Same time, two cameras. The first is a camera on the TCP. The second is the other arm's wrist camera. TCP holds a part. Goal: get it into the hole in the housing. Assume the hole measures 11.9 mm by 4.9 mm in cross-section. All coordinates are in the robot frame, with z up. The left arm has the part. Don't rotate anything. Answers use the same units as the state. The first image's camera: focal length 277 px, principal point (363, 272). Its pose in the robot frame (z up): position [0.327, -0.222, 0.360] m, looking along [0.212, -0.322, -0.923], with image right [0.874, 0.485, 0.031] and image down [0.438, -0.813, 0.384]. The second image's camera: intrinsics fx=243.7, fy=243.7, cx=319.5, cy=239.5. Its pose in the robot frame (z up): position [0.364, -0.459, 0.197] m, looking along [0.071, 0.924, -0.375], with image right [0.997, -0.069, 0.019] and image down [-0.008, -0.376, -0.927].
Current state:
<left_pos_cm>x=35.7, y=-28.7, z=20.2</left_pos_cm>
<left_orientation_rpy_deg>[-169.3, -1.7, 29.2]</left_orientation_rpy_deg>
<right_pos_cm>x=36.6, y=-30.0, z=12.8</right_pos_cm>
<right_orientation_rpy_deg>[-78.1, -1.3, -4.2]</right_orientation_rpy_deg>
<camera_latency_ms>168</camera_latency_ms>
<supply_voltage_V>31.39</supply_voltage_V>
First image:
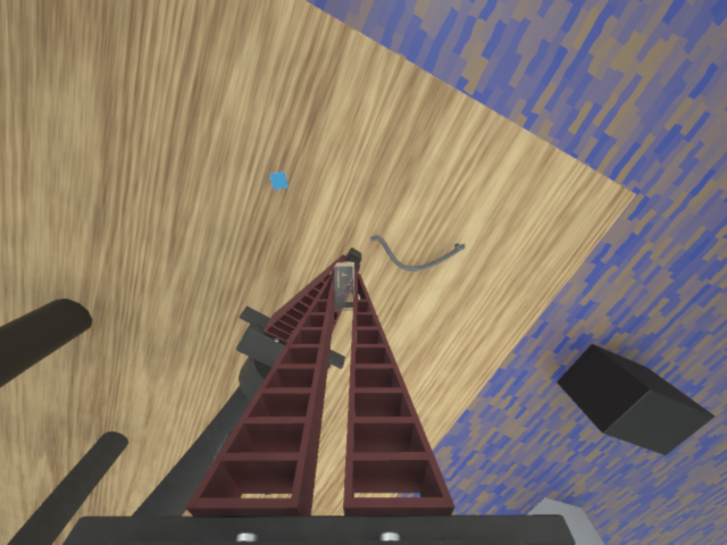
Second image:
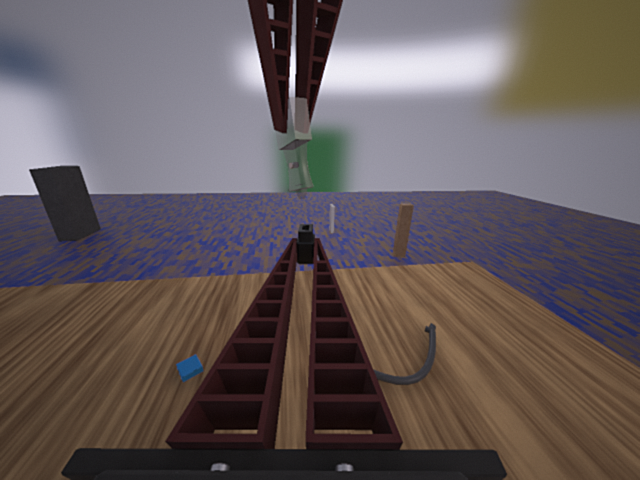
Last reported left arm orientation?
[-169.3, -1.7, 29.2]
